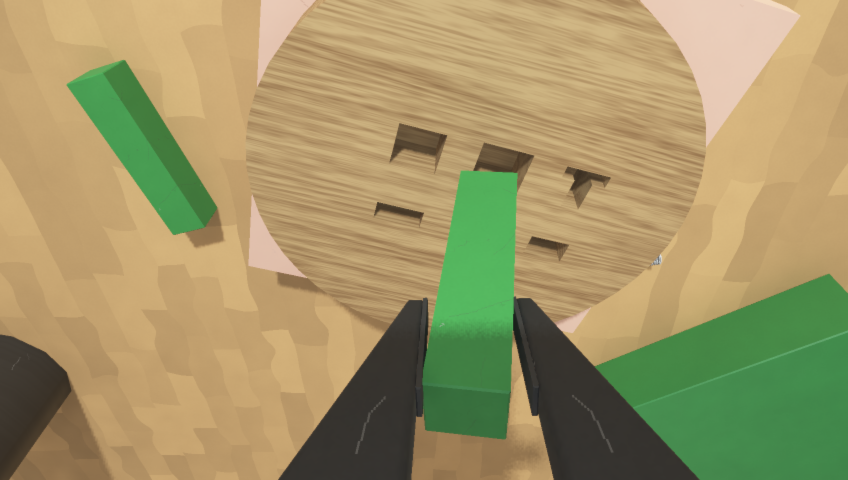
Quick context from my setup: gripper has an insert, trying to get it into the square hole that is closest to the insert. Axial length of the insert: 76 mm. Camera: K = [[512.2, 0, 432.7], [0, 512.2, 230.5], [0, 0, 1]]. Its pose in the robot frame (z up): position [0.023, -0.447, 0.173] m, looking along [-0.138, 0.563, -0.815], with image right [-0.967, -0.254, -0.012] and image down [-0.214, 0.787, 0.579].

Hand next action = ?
Tilt the insert's rear end 6 deg right and 2 deg away from the camera, pivoting on its tip. Turn it 17 deg clockwise, as seen from its rear end. Move the insert 0.0046 m right and 0.0016 m away from the camera. Then guide it straight in.
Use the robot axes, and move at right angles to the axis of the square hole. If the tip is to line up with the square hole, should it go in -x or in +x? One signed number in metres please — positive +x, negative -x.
-0.0048
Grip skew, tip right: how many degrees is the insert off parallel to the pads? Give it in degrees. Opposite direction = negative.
7
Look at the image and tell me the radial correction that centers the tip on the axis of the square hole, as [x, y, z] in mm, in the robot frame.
[-4.8, -0.4, 0.0]
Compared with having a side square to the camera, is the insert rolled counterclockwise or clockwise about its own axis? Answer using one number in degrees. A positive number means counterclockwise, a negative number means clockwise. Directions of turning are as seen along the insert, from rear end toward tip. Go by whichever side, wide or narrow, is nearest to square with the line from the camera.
3
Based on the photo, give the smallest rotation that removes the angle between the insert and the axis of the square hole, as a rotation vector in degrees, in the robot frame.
[0, -6, 1]
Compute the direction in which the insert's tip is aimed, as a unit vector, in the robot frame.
[-0.11, -0.10, -0.99]
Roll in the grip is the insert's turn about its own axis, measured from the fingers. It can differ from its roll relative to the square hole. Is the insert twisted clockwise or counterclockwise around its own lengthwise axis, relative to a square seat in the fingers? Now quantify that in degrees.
0 deg
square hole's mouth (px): (500, 170)
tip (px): (488, 194)
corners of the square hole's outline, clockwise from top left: (484, 142), (534, 155), (515, 196), (467, 184)
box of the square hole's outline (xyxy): [467, 142, 534, 196]
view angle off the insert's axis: 35 deg
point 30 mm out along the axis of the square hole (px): (507, 228)
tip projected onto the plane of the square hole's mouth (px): (486, 168)
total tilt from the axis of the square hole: 6 deg
